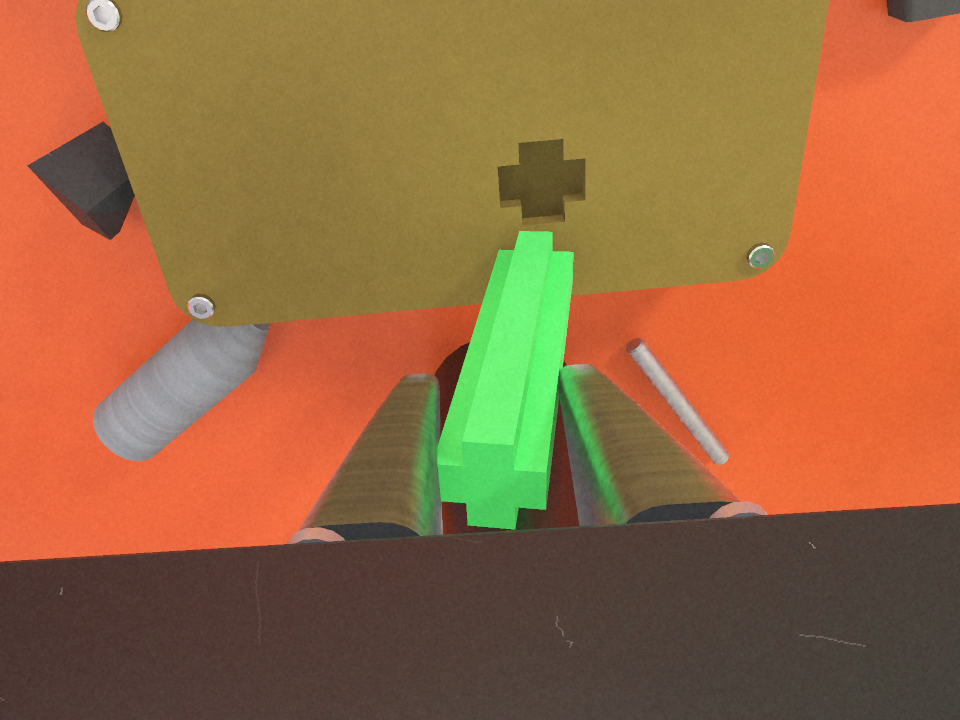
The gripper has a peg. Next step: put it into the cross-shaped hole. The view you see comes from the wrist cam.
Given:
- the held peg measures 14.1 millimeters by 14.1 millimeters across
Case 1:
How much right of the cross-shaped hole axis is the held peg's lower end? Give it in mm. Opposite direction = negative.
-4.9
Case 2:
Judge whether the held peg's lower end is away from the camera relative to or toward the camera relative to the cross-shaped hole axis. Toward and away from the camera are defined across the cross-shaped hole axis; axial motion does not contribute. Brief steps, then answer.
Tip at (536, 265), cross-shaped hole at (542, 183)
Gap along the axis ≈ 3.1 mm
Pushed straight in, it lands at (534, 258)
Its miss has a component of 69.7 px away from the camera
Scale that way ≈ 4.85 px/mm
Offset = 69.7 / 4.85 = 14.4 mm
So: away
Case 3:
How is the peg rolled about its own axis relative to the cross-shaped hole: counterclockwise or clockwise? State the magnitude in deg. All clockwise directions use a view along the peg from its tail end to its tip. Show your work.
Across its tip, its midline runs from (499, 264) to (573, 266)
Matched to the cross-shaped hole, that would run from (499, 265) to (573, 265)
So it's rolled about 2° clockwise
So: clockwise, 2°
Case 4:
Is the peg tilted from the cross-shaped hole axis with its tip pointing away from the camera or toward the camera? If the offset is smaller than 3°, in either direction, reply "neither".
away
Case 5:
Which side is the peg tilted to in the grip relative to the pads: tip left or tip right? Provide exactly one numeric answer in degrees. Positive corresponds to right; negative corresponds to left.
11
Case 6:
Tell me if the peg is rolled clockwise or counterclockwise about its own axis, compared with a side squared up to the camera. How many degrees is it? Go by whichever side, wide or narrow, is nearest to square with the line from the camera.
counterclockwise, 11°
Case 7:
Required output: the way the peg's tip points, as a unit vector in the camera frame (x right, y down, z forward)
[0.16, -0.55, 0.82]
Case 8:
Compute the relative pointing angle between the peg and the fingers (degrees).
11°
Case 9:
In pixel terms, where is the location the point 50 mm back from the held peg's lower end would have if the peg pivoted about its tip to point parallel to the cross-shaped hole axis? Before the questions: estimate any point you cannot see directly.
(574, 435)
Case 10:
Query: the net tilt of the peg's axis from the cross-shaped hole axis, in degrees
11°
